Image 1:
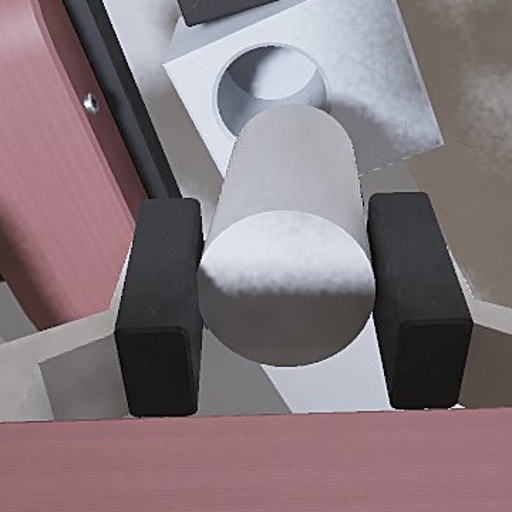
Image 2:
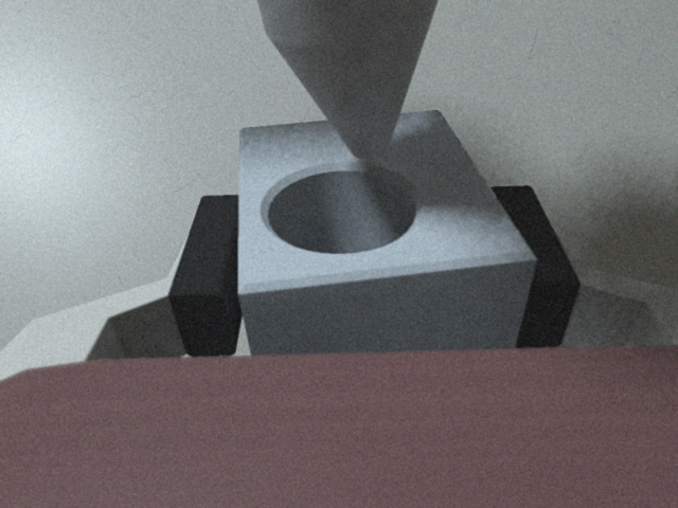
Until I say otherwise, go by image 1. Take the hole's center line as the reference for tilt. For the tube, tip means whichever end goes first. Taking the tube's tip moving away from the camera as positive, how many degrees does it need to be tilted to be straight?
-7.1°
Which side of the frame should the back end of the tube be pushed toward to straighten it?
Right
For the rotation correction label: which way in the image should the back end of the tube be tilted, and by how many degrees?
Right, 2.5°
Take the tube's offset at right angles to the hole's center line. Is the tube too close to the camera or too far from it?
Too far
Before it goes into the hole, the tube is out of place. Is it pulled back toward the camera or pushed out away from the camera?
Pushed out
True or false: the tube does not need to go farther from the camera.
True
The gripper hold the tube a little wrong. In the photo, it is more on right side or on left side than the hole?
Right side
